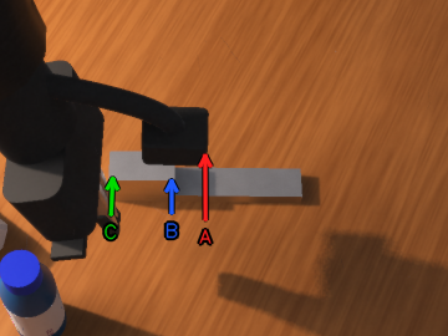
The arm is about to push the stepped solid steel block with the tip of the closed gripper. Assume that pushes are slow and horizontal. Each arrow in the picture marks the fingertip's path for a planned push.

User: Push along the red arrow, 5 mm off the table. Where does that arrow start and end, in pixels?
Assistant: From (205, 219) to (205, 155)

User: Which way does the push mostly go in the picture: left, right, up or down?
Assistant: up

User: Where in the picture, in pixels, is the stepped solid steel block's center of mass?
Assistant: (179, 180)

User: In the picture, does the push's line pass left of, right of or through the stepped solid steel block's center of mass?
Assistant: Right of it

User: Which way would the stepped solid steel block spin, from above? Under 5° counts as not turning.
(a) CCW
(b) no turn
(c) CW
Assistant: a
